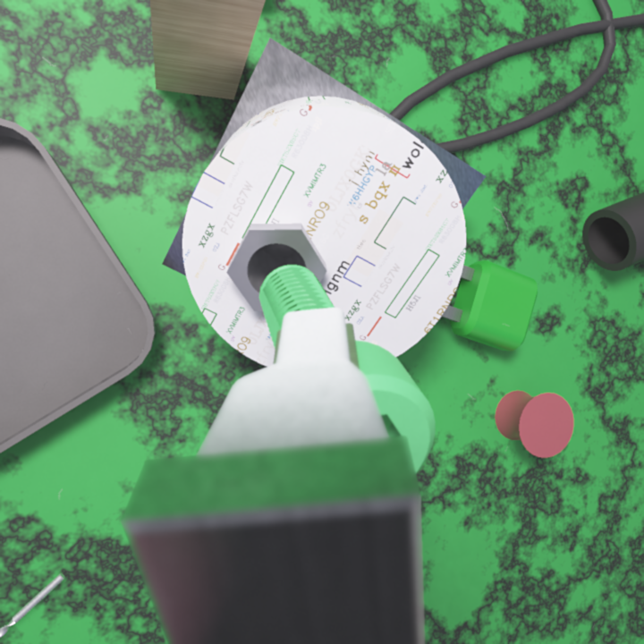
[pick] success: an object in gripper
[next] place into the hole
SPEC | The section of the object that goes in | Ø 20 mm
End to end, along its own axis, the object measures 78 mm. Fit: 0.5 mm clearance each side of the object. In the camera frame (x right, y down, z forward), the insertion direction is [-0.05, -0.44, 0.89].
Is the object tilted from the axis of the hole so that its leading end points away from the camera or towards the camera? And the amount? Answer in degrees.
Away, 2°

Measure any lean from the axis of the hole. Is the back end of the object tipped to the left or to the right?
right

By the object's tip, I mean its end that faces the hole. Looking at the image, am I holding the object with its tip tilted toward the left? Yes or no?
Yes

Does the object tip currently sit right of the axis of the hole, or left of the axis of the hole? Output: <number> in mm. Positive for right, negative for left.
+5

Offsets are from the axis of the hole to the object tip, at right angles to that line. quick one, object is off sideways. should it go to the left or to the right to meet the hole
to the left

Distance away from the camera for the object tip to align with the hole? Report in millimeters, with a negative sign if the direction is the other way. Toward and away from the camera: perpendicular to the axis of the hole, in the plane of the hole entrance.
+1

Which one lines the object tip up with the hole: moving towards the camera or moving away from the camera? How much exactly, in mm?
Away, 1 mm

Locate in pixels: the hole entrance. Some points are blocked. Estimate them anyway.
[276, 271]

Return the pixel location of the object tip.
[290, 293]

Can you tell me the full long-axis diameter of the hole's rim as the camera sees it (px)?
60 px

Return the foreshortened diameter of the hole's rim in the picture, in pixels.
55 px

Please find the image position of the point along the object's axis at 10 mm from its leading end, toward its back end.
[295, 305]

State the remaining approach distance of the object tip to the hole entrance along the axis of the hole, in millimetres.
21 mm

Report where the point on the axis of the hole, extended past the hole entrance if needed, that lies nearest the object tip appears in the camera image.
[275, 296]

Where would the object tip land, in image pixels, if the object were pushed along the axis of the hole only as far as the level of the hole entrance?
[290, 269]
